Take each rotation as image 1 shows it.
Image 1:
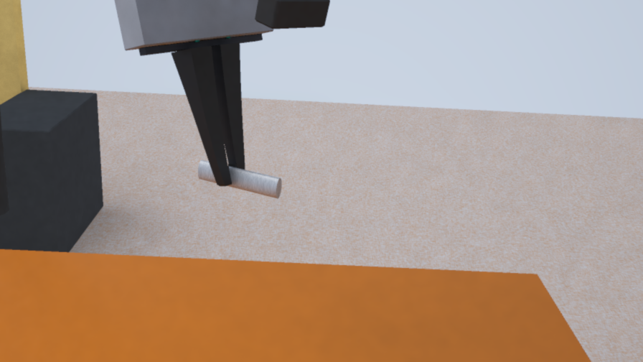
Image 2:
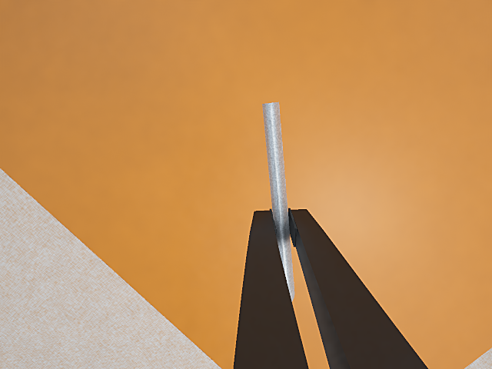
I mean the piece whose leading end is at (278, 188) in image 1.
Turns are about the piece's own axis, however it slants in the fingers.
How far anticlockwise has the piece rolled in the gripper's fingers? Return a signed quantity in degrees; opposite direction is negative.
-11
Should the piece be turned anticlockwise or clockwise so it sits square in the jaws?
anticlockwise
